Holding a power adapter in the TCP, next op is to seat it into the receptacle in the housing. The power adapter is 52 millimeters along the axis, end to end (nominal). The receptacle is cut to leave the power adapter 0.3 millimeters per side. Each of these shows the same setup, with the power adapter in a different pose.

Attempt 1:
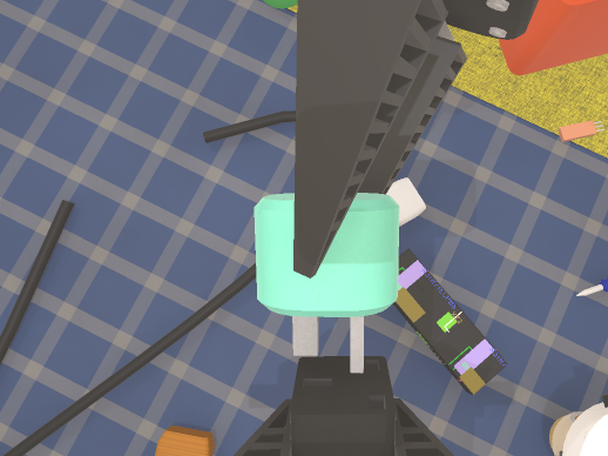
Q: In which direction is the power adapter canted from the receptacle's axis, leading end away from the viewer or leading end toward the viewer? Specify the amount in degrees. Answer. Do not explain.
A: Toward, 4 degrees
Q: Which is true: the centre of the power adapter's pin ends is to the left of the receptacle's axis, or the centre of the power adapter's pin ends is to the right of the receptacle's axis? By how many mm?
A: Left, 4.3 mm
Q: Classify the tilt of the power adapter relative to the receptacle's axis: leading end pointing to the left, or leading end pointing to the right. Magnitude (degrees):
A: 0 degrees

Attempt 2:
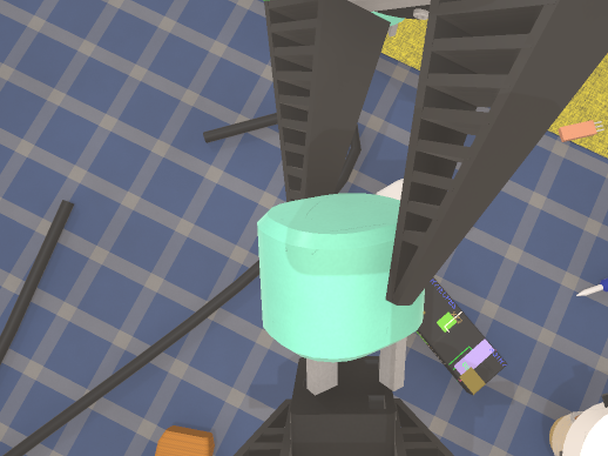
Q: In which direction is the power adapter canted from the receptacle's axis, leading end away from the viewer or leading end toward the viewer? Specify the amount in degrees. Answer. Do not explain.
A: Away, 6 degrees
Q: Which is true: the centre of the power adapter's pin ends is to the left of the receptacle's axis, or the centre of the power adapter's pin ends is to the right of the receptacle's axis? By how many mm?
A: 0.0 mm
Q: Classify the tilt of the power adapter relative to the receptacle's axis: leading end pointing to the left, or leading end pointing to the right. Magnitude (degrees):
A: Left, 1 degree

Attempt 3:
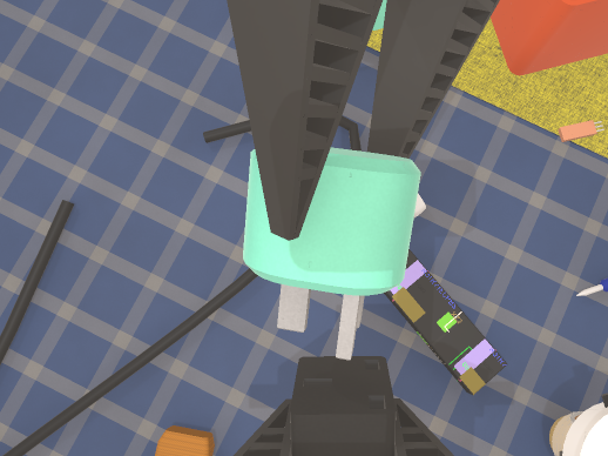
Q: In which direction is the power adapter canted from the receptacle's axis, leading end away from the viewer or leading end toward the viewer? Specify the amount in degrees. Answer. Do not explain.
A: 0 degrees
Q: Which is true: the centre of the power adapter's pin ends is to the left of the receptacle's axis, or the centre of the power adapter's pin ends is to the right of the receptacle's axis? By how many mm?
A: Left, 7.4 mm
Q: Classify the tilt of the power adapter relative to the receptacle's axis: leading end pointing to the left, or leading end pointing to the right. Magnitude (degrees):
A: Left, 7 degrees

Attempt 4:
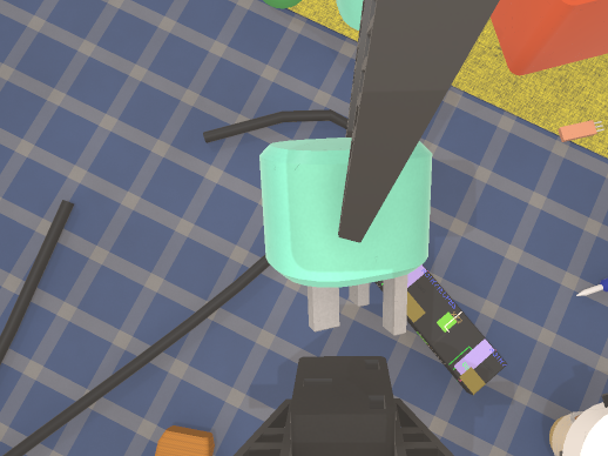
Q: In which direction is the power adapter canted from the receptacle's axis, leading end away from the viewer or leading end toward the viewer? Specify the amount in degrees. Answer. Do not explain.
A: Away, 3 degrees
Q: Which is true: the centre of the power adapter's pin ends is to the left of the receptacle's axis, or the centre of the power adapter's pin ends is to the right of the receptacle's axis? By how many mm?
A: Right, 1.5 mm
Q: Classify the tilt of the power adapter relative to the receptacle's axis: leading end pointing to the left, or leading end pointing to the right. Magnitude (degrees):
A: 0 degrees

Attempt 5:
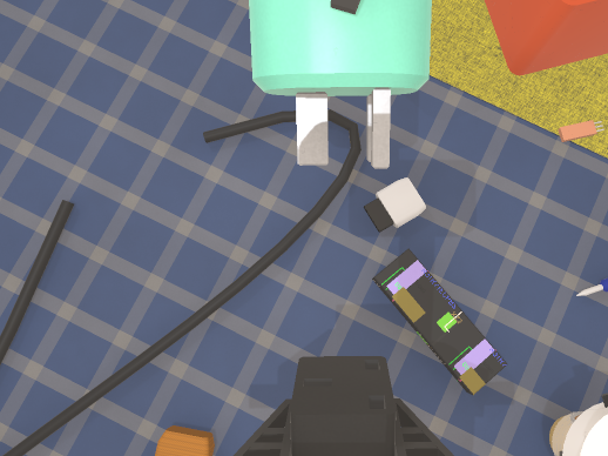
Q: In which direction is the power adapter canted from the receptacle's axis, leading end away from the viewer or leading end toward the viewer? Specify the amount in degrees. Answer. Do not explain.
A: 0 degrees
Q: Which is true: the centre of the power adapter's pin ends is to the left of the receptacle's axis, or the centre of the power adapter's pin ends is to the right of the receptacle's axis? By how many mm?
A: 0.0 mm
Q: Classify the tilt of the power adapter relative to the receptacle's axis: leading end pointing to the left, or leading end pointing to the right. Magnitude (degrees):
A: 0 degrees

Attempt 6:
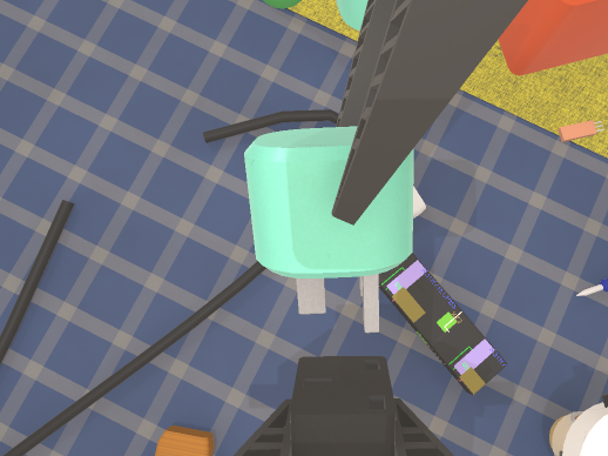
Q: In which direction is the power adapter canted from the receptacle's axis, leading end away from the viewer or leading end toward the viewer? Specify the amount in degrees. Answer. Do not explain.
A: Away, 7 degrees
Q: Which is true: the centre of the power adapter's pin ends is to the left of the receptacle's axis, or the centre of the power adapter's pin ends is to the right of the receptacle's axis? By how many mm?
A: Left, 1.4 mm
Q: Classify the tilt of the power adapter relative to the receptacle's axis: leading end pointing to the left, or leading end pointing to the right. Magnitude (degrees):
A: Right, 2 degrees
